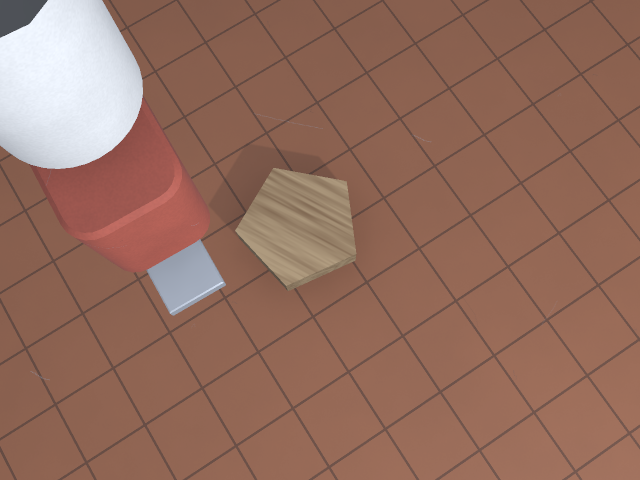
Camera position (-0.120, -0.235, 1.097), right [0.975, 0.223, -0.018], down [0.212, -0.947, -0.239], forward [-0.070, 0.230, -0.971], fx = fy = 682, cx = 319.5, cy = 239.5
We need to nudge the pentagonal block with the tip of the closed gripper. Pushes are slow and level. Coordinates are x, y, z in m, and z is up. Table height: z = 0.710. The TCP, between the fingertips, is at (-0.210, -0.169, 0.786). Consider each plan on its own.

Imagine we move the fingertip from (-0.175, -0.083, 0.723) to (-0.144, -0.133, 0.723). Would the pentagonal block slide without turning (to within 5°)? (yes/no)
no

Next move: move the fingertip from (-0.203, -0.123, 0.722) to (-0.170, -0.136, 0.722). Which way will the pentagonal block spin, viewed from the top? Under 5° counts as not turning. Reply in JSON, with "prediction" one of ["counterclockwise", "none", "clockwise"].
{"prediction": "none"}

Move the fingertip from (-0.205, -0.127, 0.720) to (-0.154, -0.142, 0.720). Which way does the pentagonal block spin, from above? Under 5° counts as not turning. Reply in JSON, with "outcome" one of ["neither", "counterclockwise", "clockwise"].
{"outcome": "neither"}
